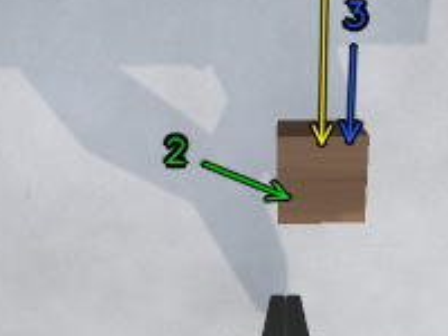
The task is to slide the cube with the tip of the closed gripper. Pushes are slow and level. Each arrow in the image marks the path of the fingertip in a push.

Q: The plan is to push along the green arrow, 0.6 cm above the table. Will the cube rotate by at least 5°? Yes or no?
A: Yes
